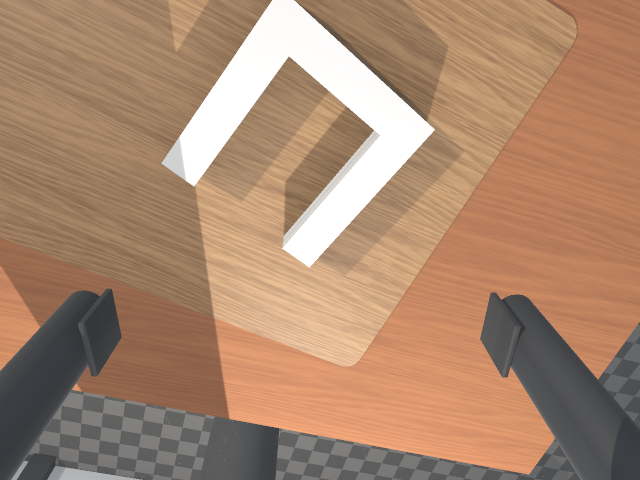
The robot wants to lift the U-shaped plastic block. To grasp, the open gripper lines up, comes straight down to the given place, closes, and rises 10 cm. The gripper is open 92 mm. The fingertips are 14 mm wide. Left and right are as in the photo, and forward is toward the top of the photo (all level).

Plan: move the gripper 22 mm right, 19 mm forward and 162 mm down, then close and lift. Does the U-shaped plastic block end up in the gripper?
No

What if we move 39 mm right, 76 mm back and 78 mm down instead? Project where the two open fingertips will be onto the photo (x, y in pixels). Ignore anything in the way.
(293, 349) and (479, 350)

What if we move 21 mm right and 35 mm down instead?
(227, 249) and (508, 253)
